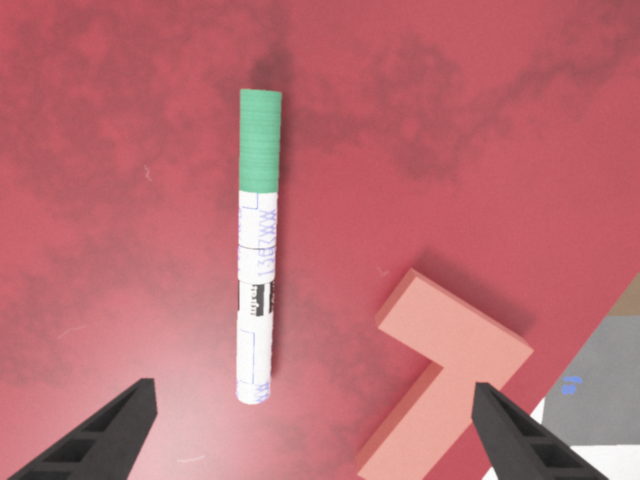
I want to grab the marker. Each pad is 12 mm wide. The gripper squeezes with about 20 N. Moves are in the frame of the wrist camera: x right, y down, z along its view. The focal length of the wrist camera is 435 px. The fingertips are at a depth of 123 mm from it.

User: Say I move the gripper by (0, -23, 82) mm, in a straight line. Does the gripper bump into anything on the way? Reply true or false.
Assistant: true

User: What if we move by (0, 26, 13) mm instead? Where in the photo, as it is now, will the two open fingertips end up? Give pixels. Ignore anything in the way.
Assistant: (172, 463) and (458, 466)

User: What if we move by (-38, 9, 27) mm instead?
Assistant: (77, 393) and (336, 396)

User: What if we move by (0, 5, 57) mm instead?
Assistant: (207, 359) and (424, 361)

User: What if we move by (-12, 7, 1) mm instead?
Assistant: (114, 420) and (428, 424)

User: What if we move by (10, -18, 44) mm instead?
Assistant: (226, 307) and (459, 310)

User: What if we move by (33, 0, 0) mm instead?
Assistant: (273, 396) and (589, 399)

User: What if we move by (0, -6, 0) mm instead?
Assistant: (156, 373) and (472, 377)
